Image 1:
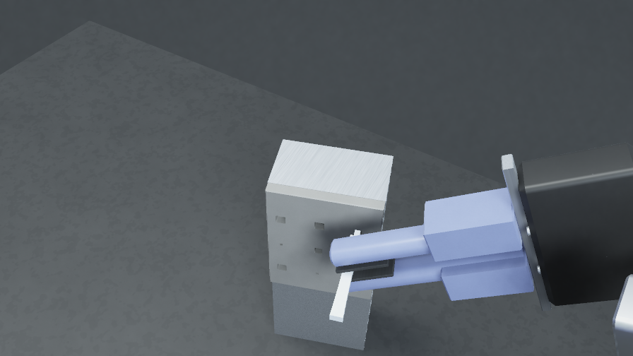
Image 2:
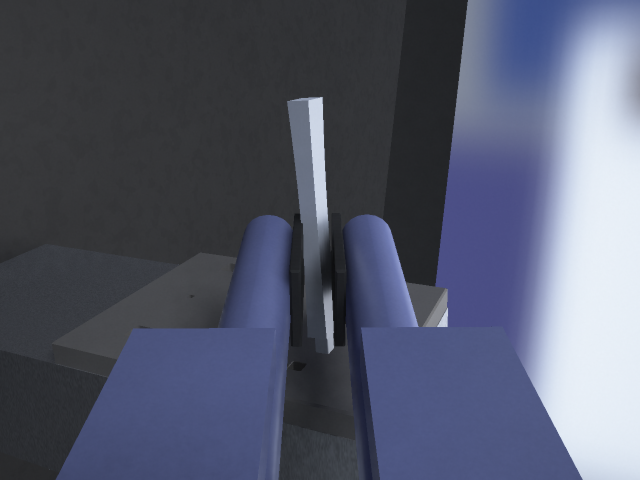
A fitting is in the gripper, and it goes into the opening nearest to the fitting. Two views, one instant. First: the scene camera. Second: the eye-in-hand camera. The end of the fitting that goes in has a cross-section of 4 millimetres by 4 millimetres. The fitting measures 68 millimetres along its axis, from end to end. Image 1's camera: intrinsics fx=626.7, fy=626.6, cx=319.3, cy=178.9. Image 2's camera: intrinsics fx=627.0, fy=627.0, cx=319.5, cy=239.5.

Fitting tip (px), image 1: (357, 231)
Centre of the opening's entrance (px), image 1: (358, 232)
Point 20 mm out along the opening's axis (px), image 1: (354, 254)
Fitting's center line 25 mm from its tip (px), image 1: (350, 261)
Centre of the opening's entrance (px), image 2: (296, 365)
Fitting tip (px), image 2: (324, 350)
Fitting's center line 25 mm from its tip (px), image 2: (318, 265)
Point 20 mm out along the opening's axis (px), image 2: (293, 302)
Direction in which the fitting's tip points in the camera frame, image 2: [0.07, 0.95, 0.29]
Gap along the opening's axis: 7.0 mm
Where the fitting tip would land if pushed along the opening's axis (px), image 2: (325, 371)
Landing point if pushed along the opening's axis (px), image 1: (359, 224)
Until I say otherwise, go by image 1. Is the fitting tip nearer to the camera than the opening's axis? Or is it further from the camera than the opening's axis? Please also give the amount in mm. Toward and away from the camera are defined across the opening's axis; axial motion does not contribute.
8.9 mm nearer
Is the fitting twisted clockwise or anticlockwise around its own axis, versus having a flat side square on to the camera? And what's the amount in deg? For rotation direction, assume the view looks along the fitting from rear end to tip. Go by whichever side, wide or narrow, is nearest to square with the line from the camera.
Hard to tell from this view: somewhere between 32 degrees clockwise and 32 degrees anticlockwise. I'd look again from closer, or from another side.
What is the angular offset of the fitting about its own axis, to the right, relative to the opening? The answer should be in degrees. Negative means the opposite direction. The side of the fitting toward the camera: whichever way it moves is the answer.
0
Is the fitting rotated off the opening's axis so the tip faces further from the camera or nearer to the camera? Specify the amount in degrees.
4 degrees nearer
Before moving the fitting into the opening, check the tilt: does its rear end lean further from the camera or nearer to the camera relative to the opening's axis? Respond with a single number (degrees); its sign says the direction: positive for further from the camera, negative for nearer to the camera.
4
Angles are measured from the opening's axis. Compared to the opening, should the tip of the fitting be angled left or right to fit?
Left.
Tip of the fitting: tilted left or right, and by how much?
Right by 2°
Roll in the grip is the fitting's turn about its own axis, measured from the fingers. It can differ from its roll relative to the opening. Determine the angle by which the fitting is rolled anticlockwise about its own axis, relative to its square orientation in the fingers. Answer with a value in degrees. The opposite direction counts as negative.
-25
